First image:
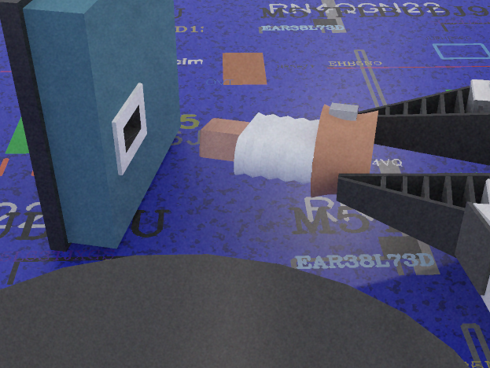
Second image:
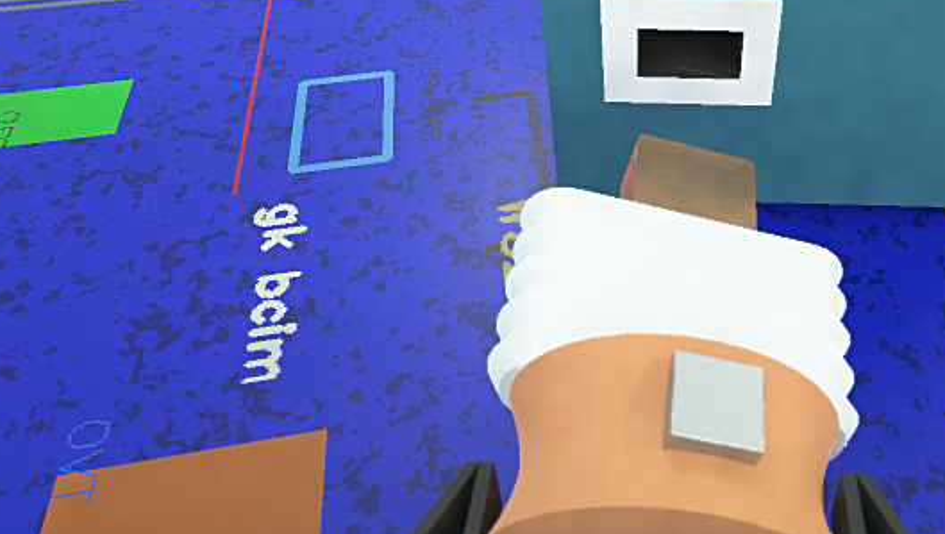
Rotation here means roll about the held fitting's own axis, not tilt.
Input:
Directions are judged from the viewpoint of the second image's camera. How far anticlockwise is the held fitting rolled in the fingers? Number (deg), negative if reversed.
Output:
-15
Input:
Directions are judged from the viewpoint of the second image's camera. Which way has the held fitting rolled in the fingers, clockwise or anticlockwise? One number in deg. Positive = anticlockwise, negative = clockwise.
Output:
-15
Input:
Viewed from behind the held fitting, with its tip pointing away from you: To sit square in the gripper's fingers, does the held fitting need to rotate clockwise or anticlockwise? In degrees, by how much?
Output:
Anticlockwise, 15 deg
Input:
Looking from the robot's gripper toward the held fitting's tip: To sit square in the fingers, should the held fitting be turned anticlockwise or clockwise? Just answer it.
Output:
Anticlockwise
